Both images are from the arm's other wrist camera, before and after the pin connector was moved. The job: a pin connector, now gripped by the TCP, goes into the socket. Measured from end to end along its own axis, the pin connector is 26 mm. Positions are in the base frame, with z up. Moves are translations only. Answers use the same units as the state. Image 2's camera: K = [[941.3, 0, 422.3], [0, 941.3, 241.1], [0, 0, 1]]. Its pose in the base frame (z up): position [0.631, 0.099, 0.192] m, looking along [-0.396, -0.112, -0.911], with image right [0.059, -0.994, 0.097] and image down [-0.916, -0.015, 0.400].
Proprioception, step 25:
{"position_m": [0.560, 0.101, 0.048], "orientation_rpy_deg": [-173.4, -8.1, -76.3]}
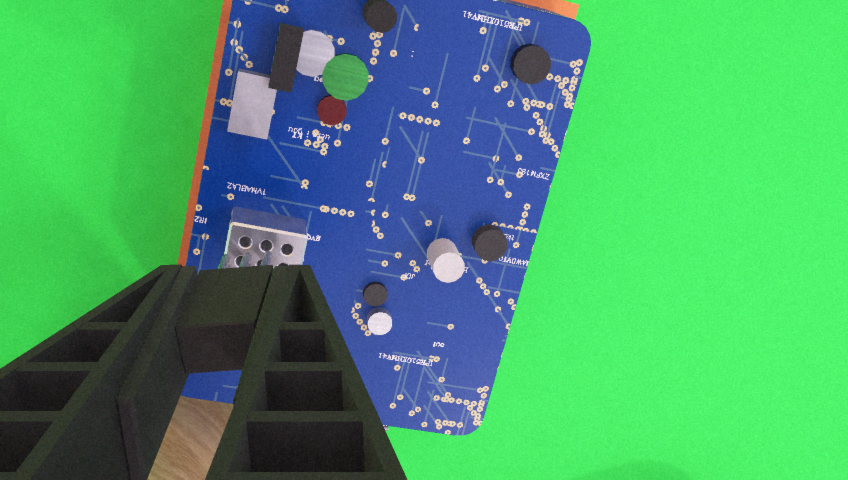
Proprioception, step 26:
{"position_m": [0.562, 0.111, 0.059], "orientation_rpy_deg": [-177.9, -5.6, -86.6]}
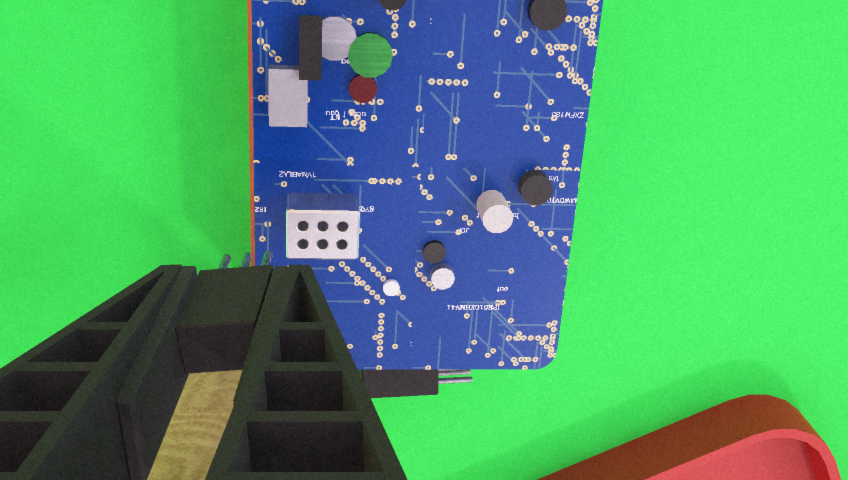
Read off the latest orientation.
[-177.9, -5.6, -86.6]
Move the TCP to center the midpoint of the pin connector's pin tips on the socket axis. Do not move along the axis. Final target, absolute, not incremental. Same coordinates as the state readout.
[0.562, 0.099, 0.059]
